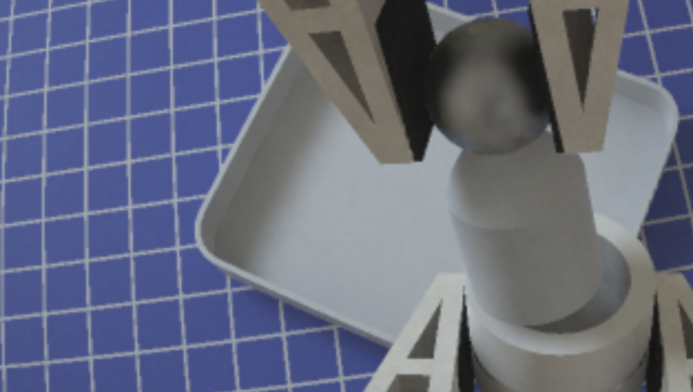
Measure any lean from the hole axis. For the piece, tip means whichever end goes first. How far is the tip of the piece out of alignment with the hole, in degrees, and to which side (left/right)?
8.8 degrees, right
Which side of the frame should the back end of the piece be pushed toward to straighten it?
Right
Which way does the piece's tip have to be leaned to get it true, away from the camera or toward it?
Away
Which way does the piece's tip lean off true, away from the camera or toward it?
Toward
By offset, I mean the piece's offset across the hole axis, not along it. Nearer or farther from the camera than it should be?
nearer
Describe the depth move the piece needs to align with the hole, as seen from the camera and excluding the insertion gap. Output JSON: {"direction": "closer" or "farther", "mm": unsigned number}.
{"direction": "farther", "mm": 1.7}
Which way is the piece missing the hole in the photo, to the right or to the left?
It's missing it to the left.
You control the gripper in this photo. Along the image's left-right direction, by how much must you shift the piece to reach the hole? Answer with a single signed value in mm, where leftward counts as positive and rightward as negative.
-3.4 mm
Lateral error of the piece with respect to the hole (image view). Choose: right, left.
Left
